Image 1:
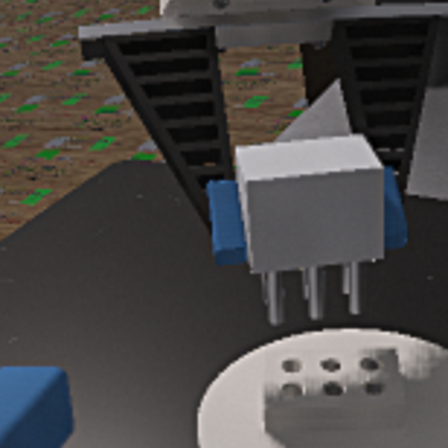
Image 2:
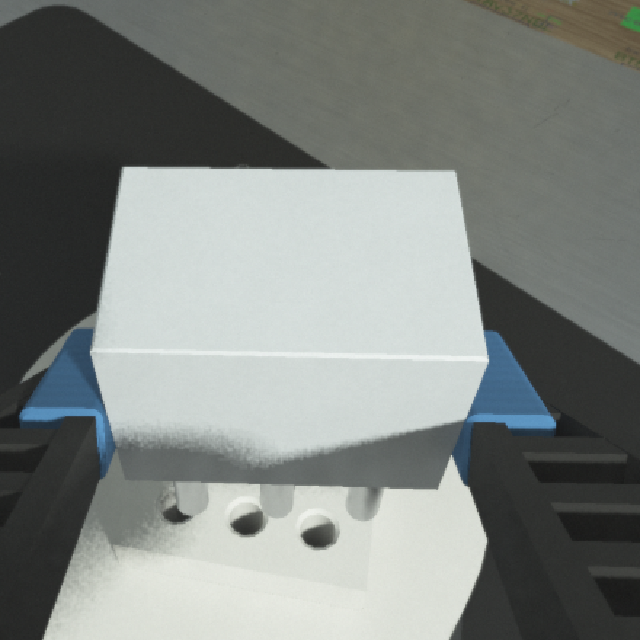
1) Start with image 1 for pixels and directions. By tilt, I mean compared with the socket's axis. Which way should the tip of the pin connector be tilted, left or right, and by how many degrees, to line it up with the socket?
Left, 2 degrees

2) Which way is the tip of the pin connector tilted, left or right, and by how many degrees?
Right, 2 degrees

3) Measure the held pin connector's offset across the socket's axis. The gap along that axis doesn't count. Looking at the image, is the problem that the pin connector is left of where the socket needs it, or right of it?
It's left of it.

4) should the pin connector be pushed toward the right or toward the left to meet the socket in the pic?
toward the right

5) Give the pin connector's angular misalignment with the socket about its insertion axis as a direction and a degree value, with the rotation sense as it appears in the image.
anticlockwise 9 deg

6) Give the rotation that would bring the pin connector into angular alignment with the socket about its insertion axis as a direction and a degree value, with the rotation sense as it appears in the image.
clockwise 9 deg

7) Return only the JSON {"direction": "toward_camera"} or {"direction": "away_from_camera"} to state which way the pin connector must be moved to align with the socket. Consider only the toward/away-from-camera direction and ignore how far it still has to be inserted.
{"direction": "toward_camera"}

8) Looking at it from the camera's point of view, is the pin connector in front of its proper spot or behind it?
behind
